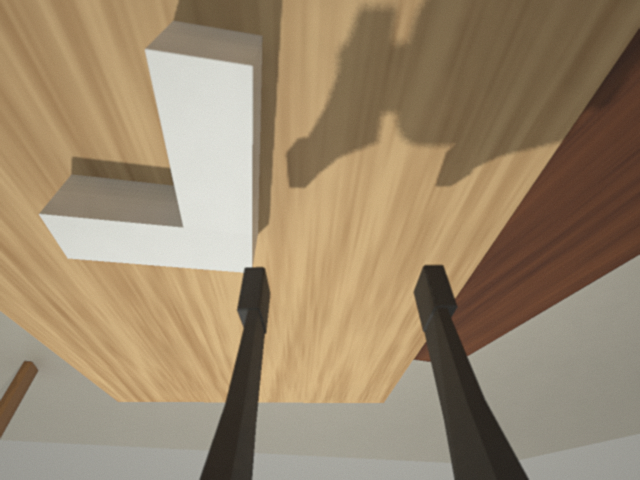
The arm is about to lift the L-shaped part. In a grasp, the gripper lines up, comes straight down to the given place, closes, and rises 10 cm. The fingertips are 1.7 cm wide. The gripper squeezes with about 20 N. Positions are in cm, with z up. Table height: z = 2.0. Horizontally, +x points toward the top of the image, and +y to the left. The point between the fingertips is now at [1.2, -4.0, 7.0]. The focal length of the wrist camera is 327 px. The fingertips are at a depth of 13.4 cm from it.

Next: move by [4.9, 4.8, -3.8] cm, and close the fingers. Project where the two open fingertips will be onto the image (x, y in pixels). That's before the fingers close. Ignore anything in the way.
[135, 122] and [298, 120]

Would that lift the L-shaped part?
Yes

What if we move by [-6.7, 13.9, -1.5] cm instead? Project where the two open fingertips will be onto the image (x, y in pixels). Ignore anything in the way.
[46, 327] and [151, 326]

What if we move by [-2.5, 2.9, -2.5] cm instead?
[221, 270] and [339, 269]

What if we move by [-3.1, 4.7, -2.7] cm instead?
[192, 274] and [306, 273]
